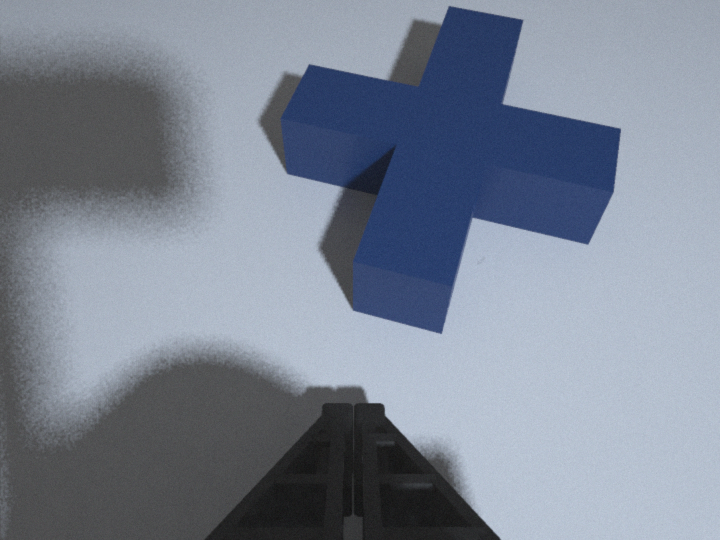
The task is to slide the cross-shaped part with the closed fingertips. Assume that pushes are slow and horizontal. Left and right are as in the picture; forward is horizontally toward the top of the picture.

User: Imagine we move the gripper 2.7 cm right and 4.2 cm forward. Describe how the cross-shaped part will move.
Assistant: It slides, and turns counterclockwise by about 10° (seen from above).
